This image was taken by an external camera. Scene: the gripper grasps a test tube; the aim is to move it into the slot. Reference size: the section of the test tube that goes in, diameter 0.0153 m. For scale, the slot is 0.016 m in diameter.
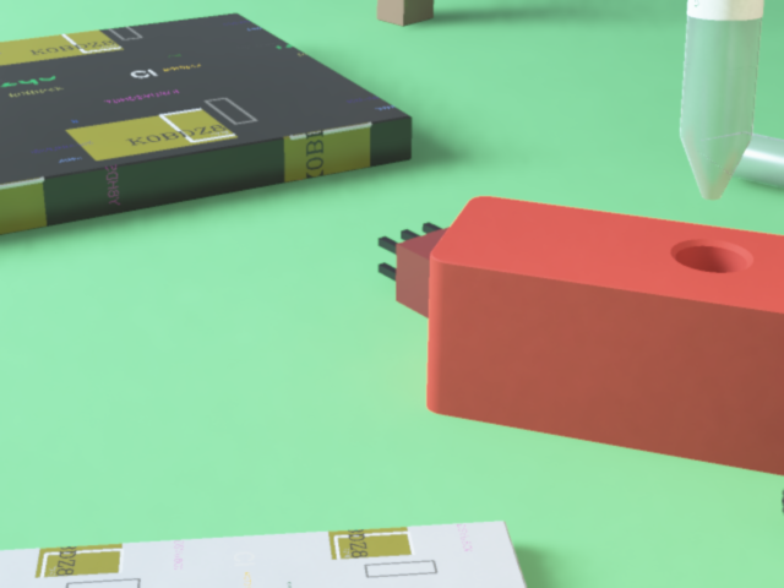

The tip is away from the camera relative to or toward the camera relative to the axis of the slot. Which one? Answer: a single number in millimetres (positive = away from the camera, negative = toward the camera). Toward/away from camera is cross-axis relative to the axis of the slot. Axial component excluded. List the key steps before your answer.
Tip at (711, 197), slot at (711, 255)
Gap along the axis ≈ 15.1 mm
Pushed straight in, it lands at (703, 260)
Its miss has a component of 5.8 px toward the camera
Scale that way ≈ 1.81 px/mm
Offset = 5.8 / 1.81 = 3.2 mm
=> -3.2

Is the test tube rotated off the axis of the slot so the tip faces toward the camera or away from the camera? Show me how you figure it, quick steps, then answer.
Tip at (711, 197)
30 mm back along its center line: (721, 61)
If it were straight, that would be at (727, 64)
The difference has a component of 3.9 px away from the camera
At about 1.35 px/mm, that's 3.9 / 1.35 = 2.9 mm
Its top leans asin(2.9 / 30) = 6° that way, so its tip points toward the camera
=> toward

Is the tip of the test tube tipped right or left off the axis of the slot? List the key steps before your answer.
Tip at (711, 197)
30 mm back along its center line: (721, 61)
If it were straight, that would be at (727, 64)
The difference has a component of 6.6 px left
At about 4.87 px/mm, that's 6.6 / 4.87 = 1.4 mm
Its top leans asin(1.4 / 30) = 3° that way, so its tip points right
=> right
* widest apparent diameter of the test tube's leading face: 18 px
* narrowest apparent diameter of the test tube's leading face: 5 px
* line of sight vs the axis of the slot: 66 degrees
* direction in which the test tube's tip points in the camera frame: [0.01, 0.94, 0.34]
